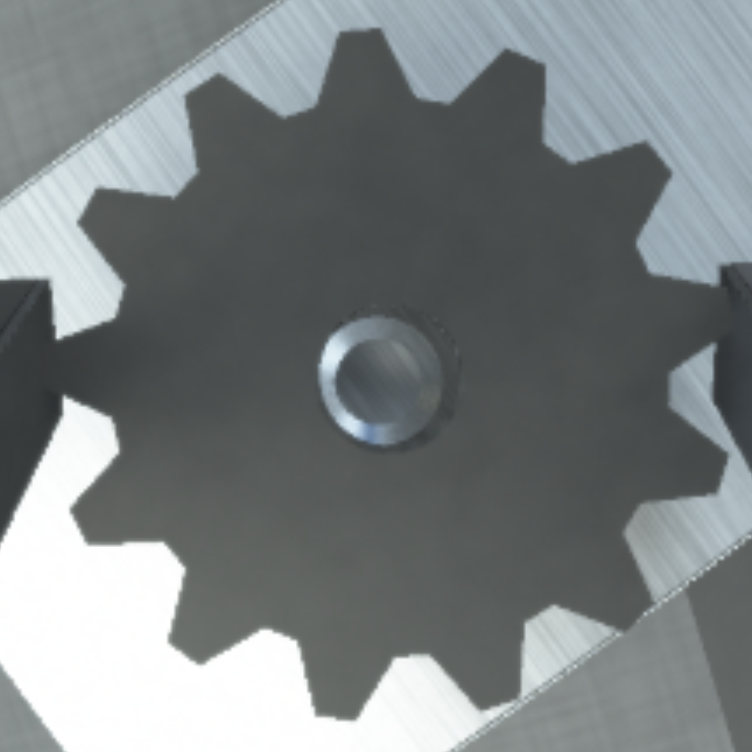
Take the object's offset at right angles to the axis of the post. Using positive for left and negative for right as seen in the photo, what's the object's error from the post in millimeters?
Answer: -1 mm

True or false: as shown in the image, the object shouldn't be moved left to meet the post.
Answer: False

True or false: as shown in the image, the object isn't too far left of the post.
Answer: True

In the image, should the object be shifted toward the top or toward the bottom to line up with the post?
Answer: Toward the bottom
